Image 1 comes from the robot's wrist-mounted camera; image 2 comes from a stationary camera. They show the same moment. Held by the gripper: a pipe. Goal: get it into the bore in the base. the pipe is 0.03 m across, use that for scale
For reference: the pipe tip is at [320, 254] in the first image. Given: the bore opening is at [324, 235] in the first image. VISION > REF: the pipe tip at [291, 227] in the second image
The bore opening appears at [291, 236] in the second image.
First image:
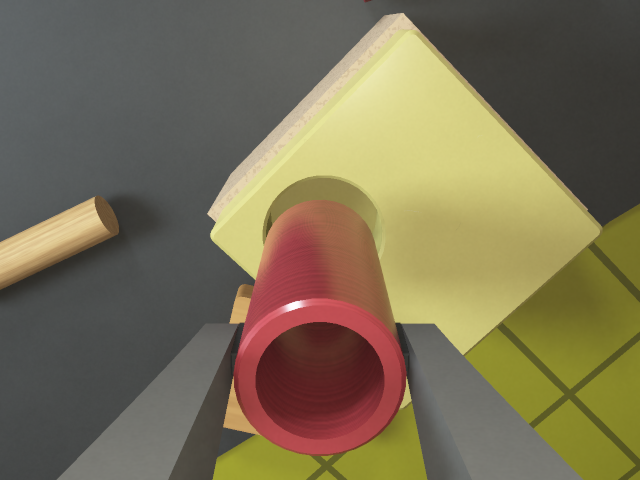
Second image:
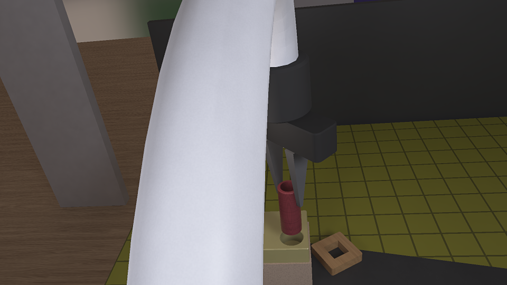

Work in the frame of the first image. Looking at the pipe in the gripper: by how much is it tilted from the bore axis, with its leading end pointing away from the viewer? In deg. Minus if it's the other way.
0.0
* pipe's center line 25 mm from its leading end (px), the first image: [320, 285]
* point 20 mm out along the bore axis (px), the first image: [324, 256]
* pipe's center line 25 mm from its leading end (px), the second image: [290, 214]
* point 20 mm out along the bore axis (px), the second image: [290, 226]
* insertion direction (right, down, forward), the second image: [0.10, 0.85, 0.52]
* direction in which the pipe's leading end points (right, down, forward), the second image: [0.10, 0.85, 0.52]
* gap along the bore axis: 18.0 mm
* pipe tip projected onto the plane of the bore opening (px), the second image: [292, 237]
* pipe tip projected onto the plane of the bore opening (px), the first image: [320, 236]
